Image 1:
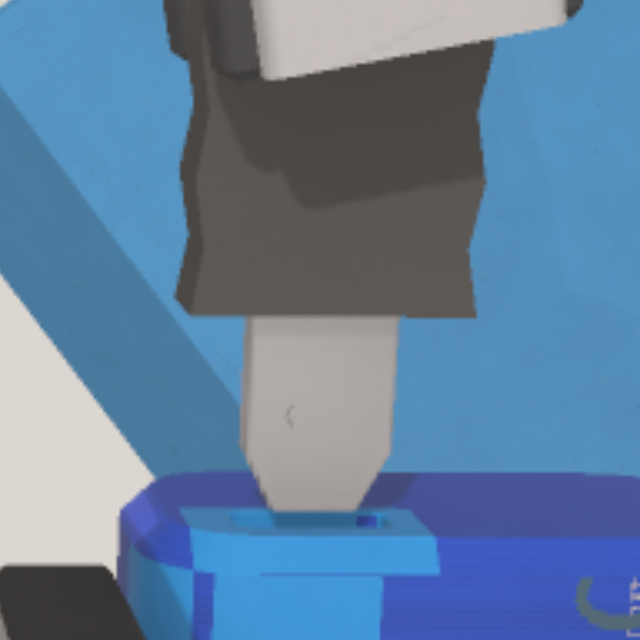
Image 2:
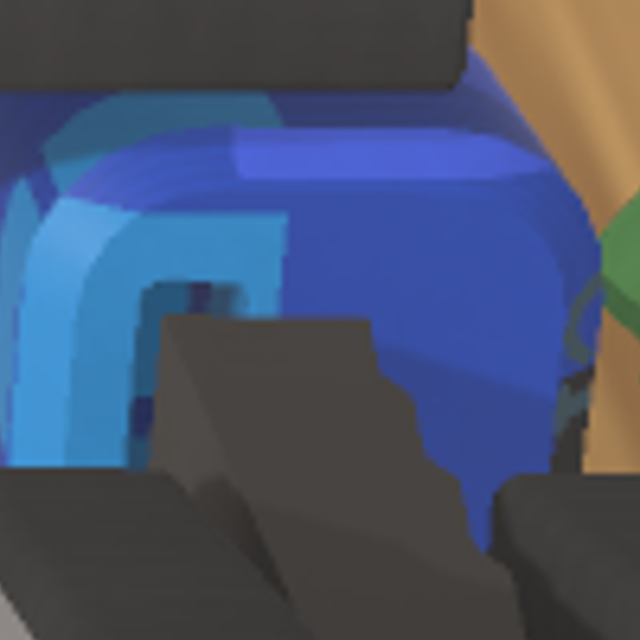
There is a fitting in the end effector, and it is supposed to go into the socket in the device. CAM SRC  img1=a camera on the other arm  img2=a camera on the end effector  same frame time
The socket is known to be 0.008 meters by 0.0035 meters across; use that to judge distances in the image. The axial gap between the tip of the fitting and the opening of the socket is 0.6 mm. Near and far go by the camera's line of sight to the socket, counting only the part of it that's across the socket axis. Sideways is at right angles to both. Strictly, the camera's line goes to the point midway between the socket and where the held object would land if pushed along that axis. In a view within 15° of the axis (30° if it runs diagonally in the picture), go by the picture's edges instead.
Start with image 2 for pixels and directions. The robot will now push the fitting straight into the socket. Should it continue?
Yes. It's lined up and straight, so slide it straight in.
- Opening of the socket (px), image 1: (310, 519)
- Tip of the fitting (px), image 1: (311, 507)
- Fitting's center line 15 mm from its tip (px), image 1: (327, 208)
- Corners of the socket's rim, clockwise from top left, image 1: (227, 511), (382, 512), (395, 527), (237, 526)
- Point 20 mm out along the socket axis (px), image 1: (332, 117)
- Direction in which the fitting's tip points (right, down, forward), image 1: [-0.01, 0.96, 0.27]
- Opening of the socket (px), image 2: (187, 398)
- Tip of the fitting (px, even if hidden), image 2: (190, 405)
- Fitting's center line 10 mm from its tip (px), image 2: (244, 525)
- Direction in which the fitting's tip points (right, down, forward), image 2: [-0.02, -0.42, 0.91]
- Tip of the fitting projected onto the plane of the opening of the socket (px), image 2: (187, 398)
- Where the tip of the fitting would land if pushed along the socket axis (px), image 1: (310, 519)
